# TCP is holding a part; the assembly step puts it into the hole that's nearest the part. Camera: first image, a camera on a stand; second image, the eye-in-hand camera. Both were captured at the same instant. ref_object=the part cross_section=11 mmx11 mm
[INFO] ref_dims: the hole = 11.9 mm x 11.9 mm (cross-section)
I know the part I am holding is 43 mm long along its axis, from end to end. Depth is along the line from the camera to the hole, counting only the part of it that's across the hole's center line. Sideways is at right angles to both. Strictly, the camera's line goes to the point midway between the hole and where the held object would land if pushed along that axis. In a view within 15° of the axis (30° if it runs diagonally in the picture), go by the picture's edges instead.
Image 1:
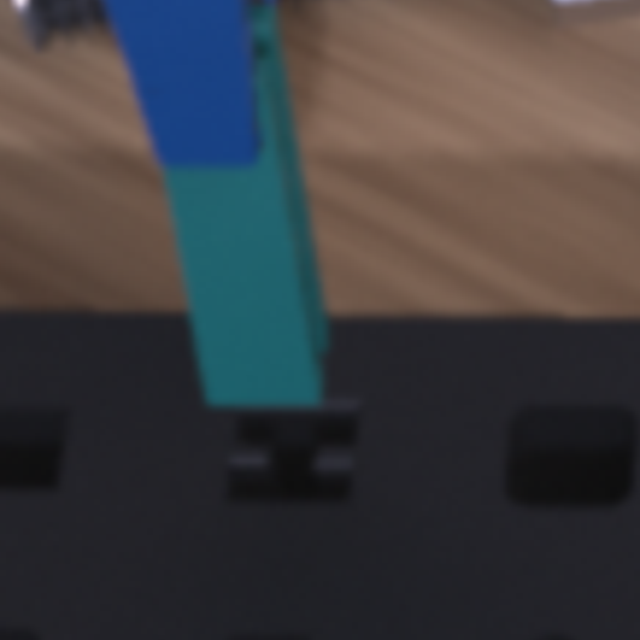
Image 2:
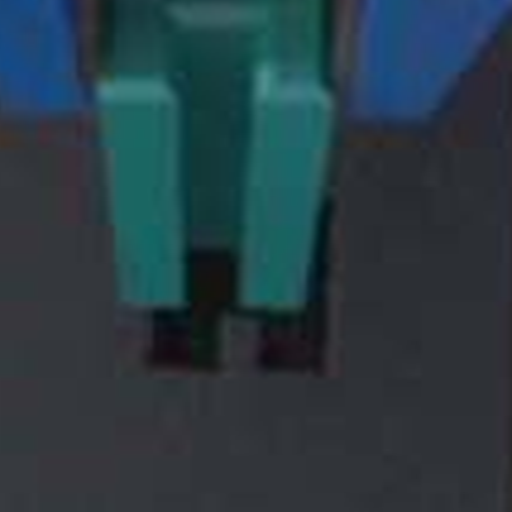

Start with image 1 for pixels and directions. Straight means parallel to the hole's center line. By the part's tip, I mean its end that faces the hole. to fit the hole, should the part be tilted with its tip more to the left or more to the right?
right
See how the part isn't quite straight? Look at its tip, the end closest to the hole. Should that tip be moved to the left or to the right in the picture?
Right
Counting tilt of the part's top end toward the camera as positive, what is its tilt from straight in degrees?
-6.8°
